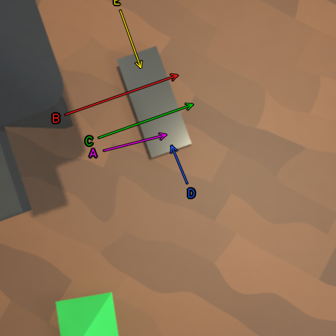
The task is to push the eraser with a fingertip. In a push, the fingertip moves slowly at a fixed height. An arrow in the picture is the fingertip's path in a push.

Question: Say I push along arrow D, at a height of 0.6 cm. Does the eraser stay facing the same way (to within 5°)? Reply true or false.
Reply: true
